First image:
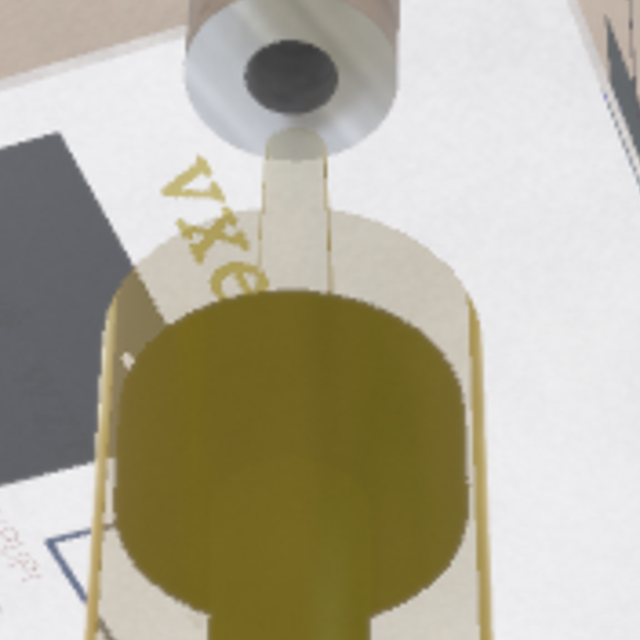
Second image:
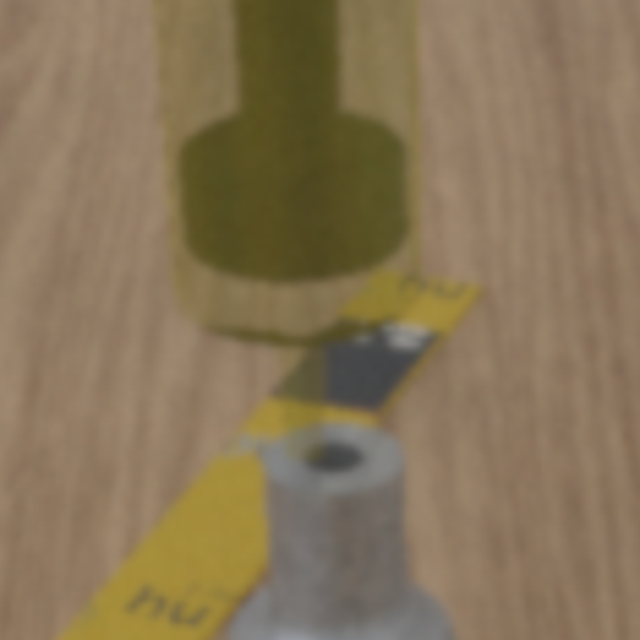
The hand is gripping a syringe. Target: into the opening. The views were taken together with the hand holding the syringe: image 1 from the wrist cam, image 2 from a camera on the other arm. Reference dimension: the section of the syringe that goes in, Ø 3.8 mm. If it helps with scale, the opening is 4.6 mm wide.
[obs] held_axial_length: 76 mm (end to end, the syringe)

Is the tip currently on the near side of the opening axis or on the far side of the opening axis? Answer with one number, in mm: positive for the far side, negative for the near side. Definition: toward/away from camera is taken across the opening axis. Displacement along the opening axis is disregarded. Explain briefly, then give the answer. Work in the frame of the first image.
The first image: tip at (295, 150), opening at (291, 77)
The second image: tip at (305, 451), opening at (333, 457)
Let g be the gap along the axis, d the offset away from the first image's camera, and s the offset to the right in the first image
s ≈ 0.4 mm
In the first image it looks 3.5 mm out along the axis: 0.63 g + 0.78 d = 3.5
In the second image it looks 0.5 mm out along the axis: 0.86 g - 0.33 d - 0.39 s = 0.5
Solving: g = 1.9 mm, d = 3.0 mm
Answer: +3.0
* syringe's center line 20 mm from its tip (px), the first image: (291, 443)
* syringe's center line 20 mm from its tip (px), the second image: (295, 209)
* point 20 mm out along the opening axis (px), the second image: (323, 217)
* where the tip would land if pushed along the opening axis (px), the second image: (306, 473)
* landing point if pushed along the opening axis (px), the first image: (296, 125)
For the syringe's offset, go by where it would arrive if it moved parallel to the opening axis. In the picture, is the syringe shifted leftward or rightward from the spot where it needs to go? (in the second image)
It's shifted leftward.
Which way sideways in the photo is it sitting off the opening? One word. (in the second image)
left
